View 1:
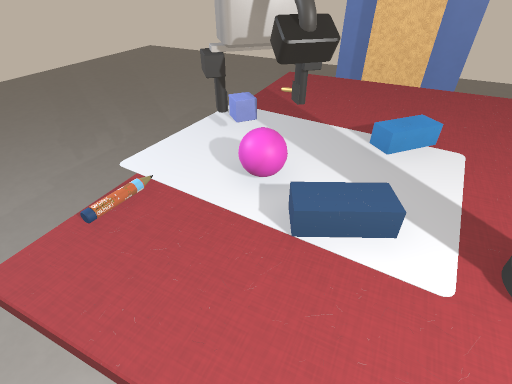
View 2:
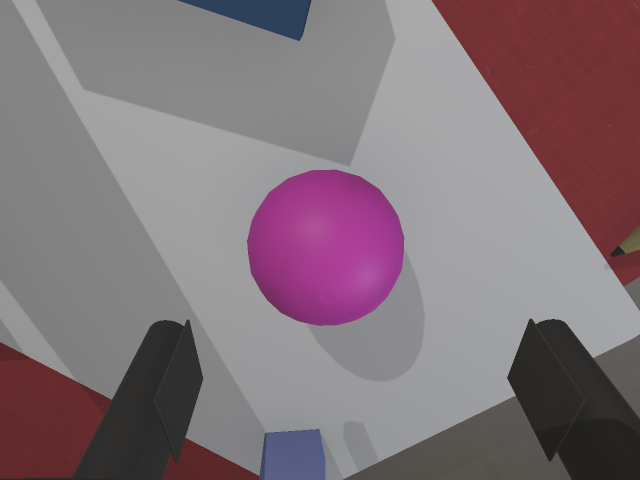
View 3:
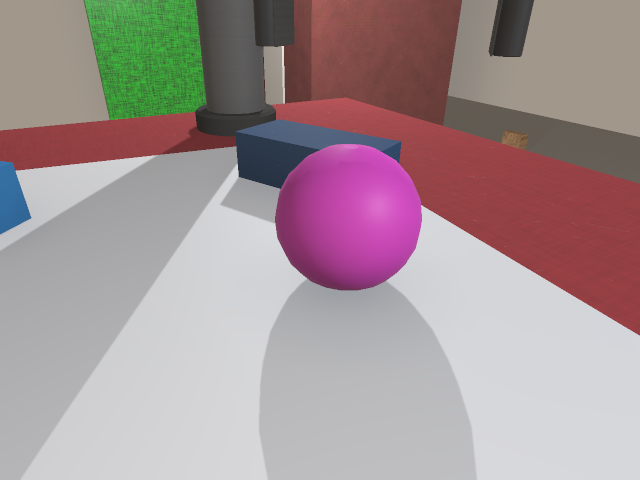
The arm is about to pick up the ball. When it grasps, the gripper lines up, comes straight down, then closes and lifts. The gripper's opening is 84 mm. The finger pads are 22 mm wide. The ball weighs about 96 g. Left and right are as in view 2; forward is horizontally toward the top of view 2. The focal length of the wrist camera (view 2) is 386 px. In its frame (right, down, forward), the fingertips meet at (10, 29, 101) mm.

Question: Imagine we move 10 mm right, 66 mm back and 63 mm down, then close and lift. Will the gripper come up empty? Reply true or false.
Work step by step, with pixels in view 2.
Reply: Open fingertips: (274, 346) and (444, 345)
Their height above the table: 42 mm
Way in: clear.
Between the pads: nothing. They close 9 mm to the side of it.
Answer: true
